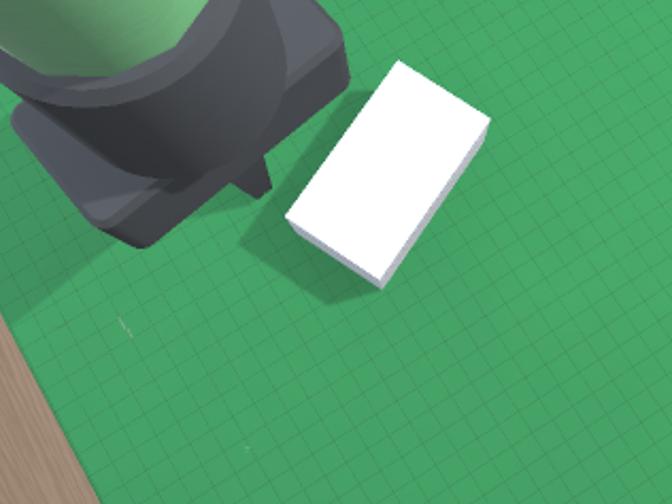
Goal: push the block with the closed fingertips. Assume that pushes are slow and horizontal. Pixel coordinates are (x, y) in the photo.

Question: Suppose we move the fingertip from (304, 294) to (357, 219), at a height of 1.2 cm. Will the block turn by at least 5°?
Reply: No.

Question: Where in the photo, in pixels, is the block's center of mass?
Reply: (389, 177)
